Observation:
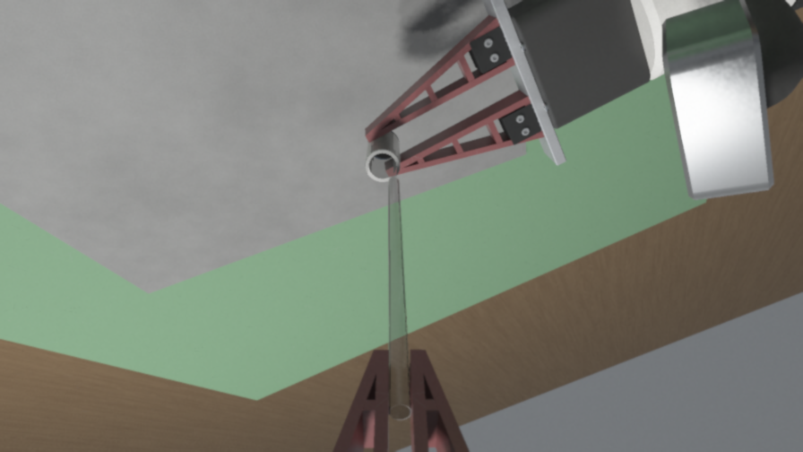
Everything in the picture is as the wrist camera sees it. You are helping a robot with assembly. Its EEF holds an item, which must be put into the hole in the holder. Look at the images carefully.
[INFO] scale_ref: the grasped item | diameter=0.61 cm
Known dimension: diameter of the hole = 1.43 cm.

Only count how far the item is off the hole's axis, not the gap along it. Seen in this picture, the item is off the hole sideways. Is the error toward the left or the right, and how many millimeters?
Toward the right, 5.9 mm
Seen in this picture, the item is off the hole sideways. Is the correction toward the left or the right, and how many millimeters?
Toward the left, 5.9 mm
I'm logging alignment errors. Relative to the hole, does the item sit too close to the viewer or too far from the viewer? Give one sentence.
It sits too far from the viewer.
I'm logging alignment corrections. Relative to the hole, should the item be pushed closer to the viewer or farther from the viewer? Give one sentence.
It should be pushed closer to the viewer.
